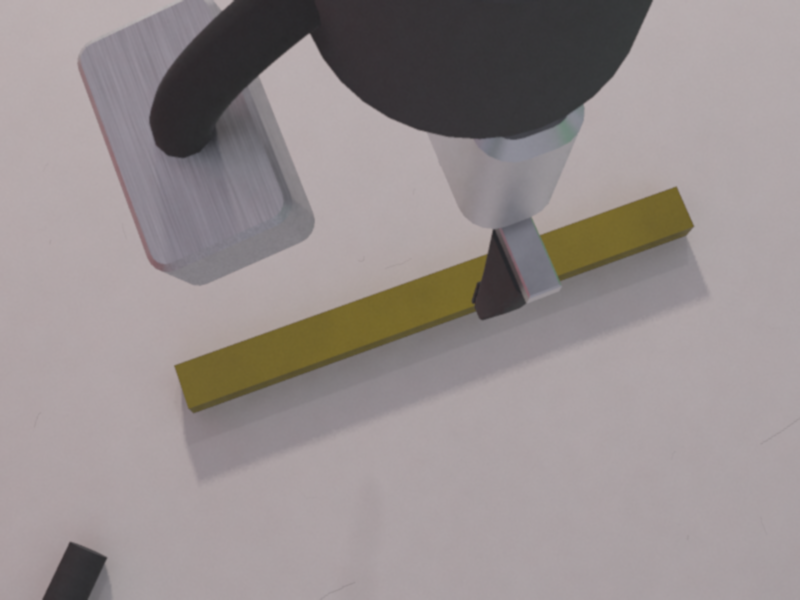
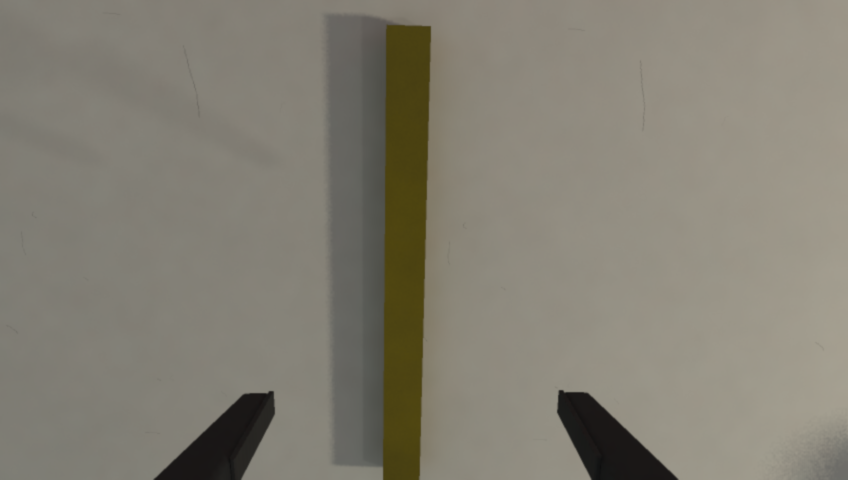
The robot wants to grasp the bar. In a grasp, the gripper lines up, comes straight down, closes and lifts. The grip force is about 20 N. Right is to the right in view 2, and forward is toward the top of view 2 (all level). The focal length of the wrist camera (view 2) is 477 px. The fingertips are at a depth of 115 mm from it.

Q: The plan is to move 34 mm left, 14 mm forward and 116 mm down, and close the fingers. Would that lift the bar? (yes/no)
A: no

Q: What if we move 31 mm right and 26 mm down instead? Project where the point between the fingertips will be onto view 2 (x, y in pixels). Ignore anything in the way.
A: (523, 353)
